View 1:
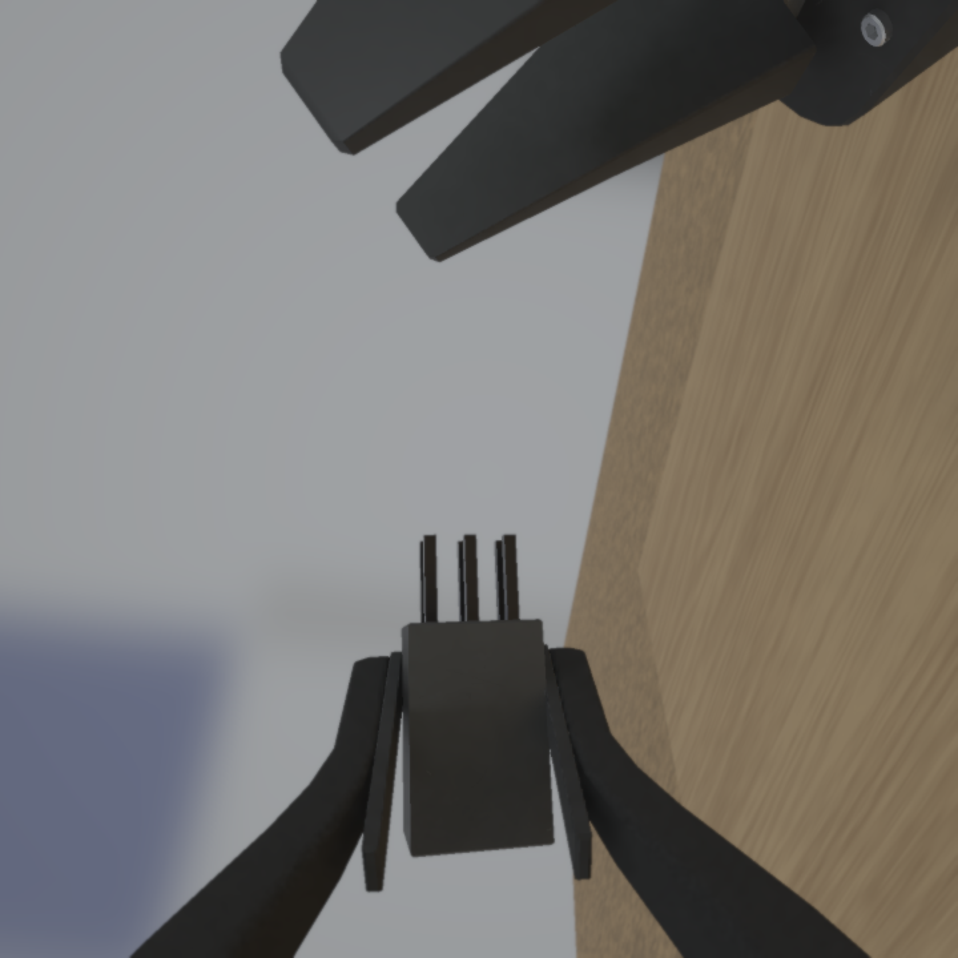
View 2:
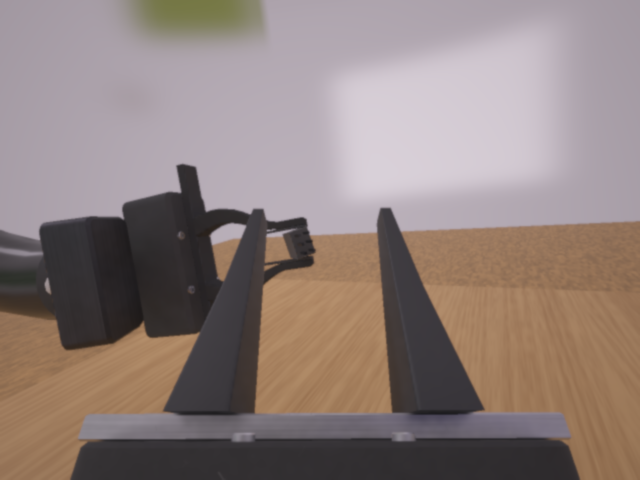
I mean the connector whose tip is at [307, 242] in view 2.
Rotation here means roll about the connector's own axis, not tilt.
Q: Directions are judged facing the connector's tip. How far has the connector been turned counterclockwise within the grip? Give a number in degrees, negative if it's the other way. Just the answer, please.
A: +9

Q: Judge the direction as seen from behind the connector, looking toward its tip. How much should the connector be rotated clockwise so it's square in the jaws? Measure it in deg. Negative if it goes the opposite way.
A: -9

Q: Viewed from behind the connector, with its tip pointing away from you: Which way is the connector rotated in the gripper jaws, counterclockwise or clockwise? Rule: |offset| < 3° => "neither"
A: Clockwise

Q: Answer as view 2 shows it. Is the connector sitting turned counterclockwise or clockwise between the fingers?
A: Counterclockwise
